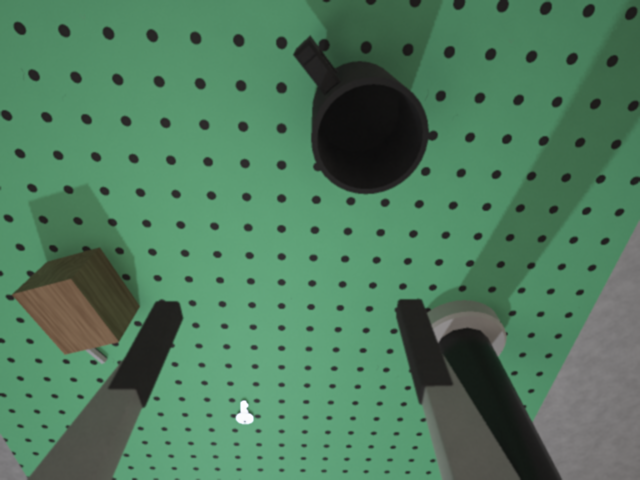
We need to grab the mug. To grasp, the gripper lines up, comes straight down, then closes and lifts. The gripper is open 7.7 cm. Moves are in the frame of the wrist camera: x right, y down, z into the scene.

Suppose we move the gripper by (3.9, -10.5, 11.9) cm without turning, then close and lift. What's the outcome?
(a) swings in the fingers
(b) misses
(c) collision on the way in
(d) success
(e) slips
d

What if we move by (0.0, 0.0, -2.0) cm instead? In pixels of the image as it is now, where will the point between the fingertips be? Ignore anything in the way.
(284, 320)

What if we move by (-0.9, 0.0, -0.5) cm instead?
(262, 311)
